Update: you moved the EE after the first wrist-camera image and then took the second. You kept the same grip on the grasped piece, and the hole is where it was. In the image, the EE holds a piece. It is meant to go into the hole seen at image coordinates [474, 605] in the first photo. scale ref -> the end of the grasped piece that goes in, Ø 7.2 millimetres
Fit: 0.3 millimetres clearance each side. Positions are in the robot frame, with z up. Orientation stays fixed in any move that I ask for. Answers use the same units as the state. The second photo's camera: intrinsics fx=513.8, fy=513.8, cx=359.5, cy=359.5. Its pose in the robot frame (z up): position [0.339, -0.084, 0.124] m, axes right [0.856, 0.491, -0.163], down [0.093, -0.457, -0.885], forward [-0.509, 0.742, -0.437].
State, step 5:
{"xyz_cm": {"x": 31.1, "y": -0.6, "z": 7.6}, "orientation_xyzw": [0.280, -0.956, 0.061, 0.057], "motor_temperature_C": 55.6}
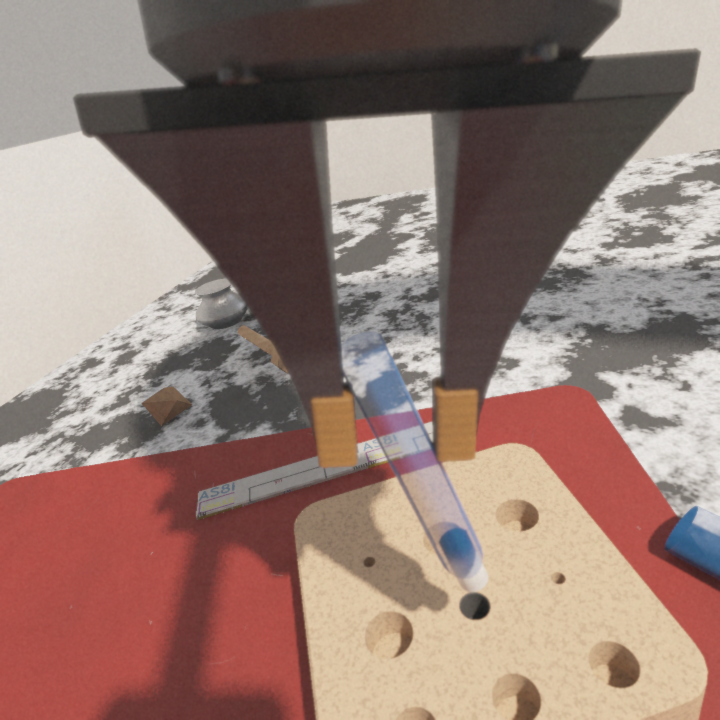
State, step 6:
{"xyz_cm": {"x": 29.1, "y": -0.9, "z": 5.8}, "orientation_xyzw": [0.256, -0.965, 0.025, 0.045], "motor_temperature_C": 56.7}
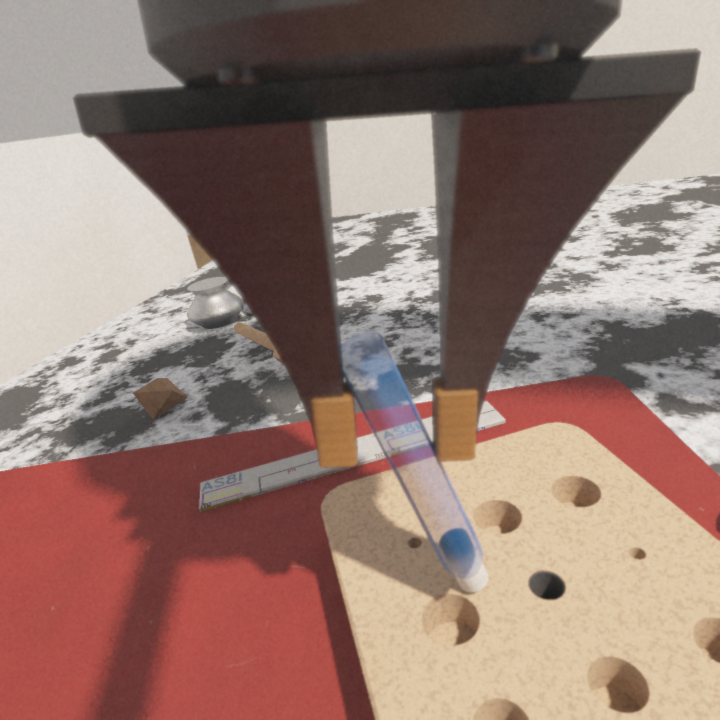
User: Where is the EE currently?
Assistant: {"x": 29.1, "y": -0.9, "z": 5.8}

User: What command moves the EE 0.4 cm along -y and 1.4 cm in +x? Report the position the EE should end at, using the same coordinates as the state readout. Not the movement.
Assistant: {"x": 30.5, "y": -1.3, "z": 5.8}

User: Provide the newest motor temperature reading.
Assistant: 56.7 C
